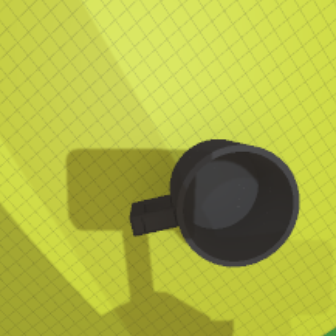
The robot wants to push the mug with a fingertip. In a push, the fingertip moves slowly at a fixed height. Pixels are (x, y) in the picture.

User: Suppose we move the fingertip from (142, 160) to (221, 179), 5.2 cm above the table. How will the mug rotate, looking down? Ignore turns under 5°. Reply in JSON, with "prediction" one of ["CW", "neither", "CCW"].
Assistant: {"prediction": "CW"}
